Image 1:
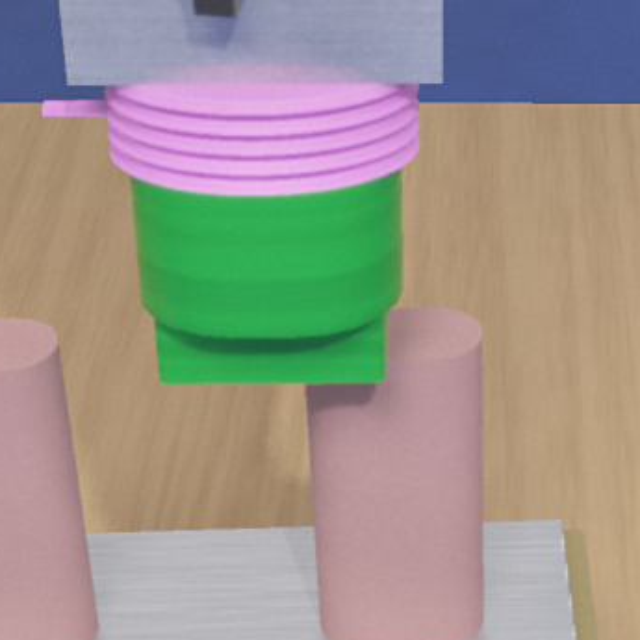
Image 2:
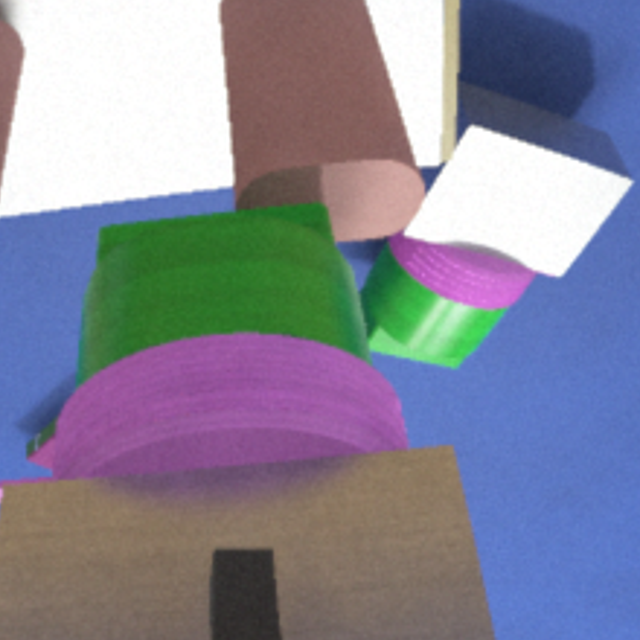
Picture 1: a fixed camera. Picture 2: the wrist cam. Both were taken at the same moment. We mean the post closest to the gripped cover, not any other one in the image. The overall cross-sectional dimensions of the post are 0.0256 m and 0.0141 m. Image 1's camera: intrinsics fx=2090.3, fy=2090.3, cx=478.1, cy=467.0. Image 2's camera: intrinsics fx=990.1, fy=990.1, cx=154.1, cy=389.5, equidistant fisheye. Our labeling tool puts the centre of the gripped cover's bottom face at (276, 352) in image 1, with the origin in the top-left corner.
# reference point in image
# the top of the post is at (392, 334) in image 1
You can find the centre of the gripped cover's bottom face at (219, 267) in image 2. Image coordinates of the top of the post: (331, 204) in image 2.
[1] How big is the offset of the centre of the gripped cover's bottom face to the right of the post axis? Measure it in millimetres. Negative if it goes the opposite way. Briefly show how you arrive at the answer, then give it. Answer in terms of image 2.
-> Leading end at (219, 267), post at (331, 204)
Gap along the axis ≈ 2.1 mm
Pushed straight on, it lands at (218, 256)
Its miss has a component of 117.8 px left
Scale that way ≈ 7.38 px/mm
Offset = 117.8 / 7.38 = 16.0 mm
Final answer: -16.0

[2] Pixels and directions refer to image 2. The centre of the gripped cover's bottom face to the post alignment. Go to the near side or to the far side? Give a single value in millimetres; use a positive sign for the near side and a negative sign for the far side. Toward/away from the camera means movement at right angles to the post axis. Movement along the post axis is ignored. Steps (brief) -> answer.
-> Image 2: leading end at (219, 267), post at (331, 204)
Image 1: leading end at (276, 352), post at (392, 334)
Let g be the gap along the axis, d the offset away from image 2's camera, and s the offset to the right in image 2
s ≈ -16.0 mm
In image 2 it looks 5.7 mm out along the axis: 0.67 g + 0.74 d + 0.07 s = 5.7
In image 1 it looks -2.0 mm out along the axis: 0.85 g - 0.53 d - 0.01 s = -2.0
Solving: g = 2.0 mm, d = 7.4 mm
Final answer: 7.4

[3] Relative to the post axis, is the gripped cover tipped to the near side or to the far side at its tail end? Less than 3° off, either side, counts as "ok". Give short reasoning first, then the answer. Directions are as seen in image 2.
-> Leading end at (219, 267)
30 mm back along its center line: (228, 434)
If it were straight, that would be at (228, 448)
The difference has a component of 13.0 px to the near side
At about 4.92 px/mm, that's 13.0 / 4.92 = 2.6 mm
Its tail end leans asin(2.6 / 30) = 5° that way, so its leading end points to the far side
Final answer: near side
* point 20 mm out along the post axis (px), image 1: (388, 209)
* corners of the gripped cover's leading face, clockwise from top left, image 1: (172, 322), (388, 320), (386, 384), (157, 385)
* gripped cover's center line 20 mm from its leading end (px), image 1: (269, 218)
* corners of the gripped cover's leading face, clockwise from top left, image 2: (96, 225), (327, 200), (332, 307), (121, 328)
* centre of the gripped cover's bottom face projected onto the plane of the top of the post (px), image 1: (277, 365)

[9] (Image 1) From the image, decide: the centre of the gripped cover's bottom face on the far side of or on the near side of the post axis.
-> near side

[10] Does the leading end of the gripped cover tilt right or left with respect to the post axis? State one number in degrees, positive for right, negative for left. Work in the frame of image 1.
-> -1
